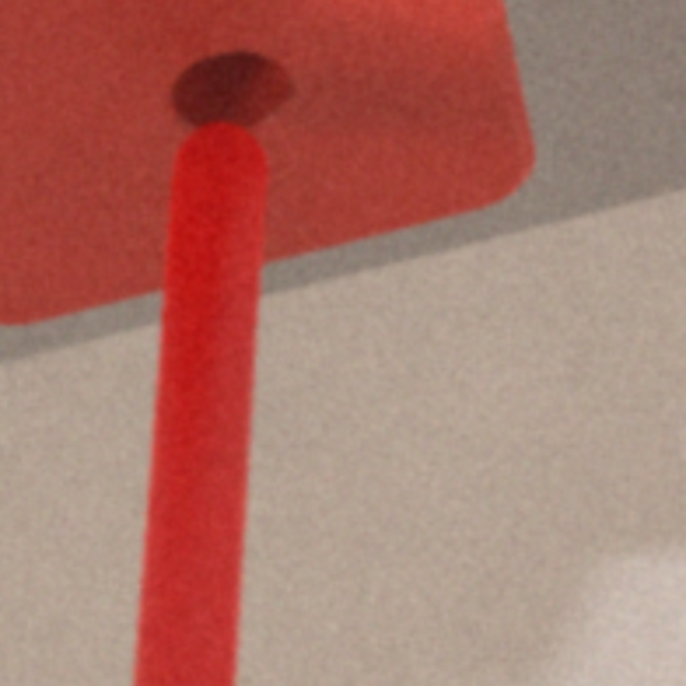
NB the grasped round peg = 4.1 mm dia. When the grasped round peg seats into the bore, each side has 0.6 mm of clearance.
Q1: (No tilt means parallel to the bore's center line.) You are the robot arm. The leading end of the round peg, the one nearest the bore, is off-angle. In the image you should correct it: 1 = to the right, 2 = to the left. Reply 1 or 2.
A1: 2

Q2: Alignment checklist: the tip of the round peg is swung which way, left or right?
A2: right

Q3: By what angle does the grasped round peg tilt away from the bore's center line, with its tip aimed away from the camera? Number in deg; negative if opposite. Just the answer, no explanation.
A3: 0

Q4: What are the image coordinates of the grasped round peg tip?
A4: (222, 133)

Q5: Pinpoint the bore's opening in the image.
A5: (230, 95)

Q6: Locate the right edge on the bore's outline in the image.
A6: (289, 85)

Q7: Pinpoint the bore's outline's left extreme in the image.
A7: (172, 105)

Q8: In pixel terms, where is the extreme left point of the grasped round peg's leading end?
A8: (201, 134)

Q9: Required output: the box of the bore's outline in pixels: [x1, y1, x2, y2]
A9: [172, 54, 289, 134]

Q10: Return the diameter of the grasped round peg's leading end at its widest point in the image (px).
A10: 43 px

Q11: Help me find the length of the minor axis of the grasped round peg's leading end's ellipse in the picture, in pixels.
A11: 27 px

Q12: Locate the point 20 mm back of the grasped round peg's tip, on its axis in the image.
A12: (195, 532)

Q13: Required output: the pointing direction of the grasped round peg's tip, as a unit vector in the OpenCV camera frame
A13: [0.07, -0.90, 0.43]

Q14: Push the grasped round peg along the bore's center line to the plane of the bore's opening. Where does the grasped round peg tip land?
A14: (217, 96)

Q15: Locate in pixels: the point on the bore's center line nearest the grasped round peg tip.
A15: (236, 132)

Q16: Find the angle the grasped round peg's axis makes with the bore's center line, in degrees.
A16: 10°
